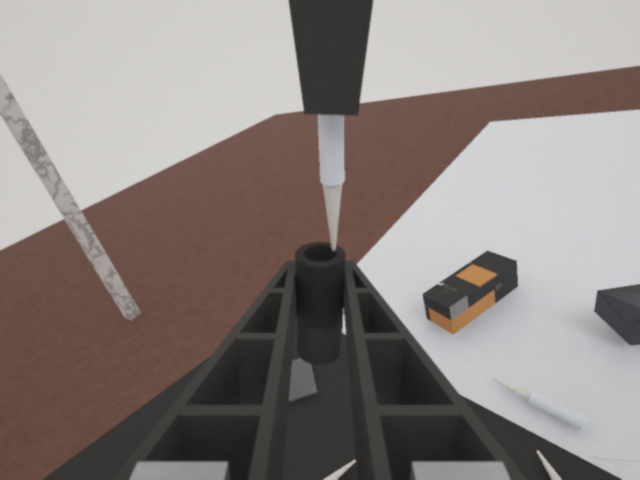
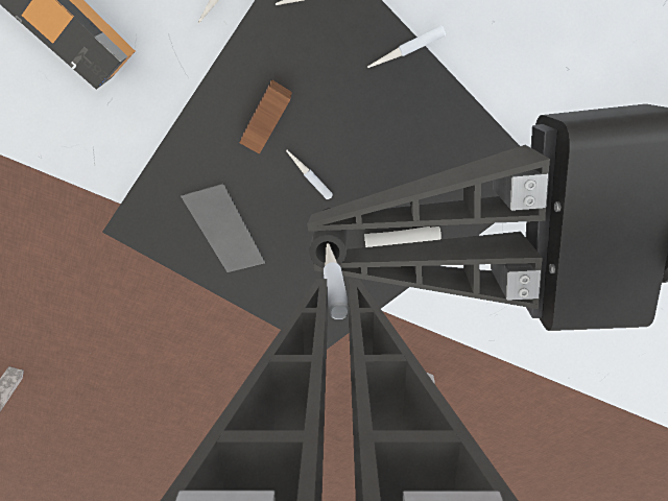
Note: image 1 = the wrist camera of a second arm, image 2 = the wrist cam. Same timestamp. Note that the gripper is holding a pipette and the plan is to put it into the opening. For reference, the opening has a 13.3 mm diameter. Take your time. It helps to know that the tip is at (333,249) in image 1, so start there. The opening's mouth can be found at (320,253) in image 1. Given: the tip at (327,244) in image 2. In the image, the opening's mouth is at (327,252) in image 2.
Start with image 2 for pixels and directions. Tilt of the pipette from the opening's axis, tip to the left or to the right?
Left
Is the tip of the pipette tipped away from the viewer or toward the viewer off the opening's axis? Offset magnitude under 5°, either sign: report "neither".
neither
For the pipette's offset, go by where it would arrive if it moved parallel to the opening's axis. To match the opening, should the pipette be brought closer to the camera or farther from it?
Farther
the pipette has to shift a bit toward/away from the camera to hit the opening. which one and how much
away, 5 mm
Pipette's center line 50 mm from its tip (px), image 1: (331,126)
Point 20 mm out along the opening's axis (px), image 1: (320,207)
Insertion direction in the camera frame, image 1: [-0.01, 0.89, 0.46]
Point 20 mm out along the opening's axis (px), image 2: (325,268)
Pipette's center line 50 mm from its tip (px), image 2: (335,291)
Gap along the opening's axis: 2 mm
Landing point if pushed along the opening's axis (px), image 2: (328,243)
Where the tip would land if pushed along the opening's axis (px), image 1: (333,254)
